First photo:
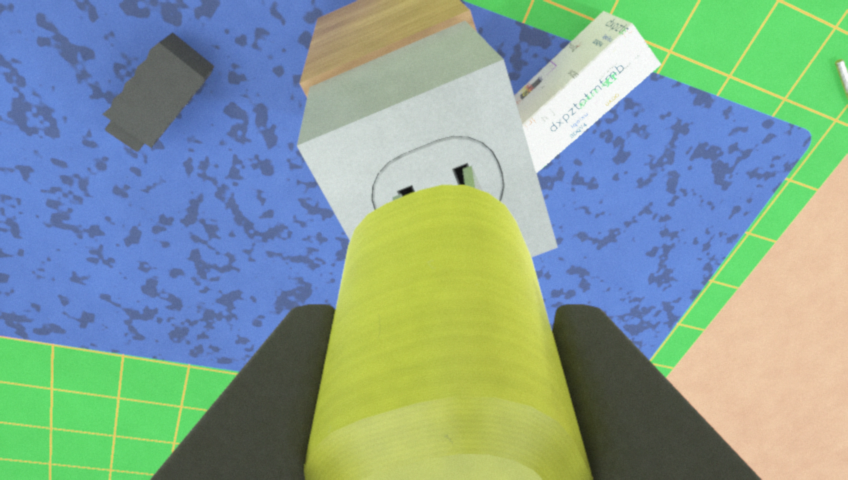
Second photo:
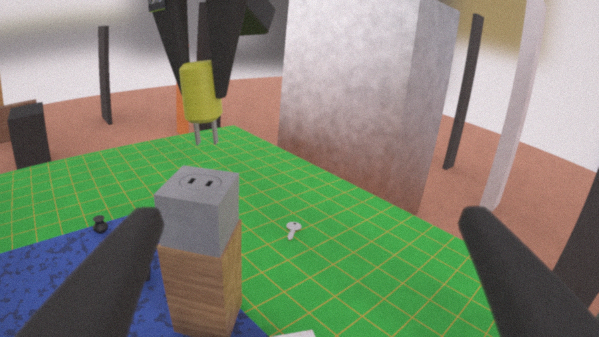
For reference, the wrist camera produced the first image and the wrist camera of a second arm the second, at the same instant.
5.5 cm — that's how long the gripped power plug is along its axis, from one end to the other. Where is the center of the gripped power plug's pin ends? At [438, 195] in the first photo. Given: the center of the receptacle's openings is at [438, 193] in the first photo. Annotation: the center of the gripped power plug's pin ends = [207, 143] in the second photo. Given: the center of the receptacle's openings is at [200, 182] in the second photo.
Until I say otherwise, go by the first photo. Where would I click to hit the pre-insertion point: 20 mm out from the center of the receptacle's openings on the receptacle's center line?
[453, 242]

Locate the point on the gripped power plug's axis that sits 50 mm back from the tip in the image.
[451, 471]

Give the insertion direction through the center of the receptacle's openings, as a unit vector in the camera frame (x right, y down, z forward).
[-0.12, -0.54, 0.84]

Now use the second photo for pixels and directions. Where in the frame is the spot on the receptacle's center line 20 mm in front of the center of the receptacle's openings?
[199, 154]

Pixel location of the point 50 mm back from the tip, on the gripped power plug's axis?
[199, 69]

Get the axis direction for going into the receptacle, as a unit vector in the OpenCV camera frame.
[-0.09, 0.91, 0.41]

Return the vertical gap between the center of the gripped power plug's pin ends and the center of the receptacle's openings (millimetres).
23.2 mm

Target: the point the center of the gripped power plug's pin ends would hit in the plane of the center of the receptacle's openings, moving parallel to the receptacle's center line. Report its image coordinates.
[207, 174]

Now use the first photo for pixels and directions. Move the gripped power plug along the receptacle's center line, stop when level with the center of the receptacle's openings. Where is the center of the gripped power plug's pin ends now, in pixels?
[423, 143]

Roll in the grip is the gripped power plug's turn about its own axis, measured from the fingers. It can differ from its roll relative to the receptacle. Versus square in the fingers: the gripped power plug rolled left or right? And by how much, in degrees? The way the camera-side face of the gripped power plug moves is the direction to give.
left, 24°

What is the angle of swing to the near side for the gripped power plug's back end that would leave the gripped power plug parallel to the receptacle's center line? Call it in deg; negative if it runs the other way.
1

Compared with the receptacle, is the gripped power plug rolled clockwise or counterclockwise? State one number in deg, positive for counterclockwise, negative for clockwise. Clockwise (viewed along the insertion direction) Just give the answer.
4

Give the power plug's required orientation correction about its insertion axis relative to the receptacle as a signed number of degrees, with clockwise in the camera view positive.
4°

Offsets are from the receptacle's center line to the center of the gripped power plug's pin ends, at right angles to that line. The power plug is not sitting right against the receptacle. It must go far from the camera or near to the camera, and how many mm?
Far from the camera, by 12.1 mm.

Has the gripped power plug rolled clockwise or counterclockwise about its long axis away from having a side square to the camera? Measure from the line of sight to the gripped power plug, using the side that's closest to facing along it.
counterclockwise

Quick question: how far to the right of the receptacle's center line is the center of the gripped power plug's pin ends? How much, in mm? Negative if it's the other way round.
-0.1

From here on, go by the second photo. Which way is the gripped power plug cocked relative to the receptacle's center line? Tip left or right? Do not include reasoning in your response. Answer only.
right
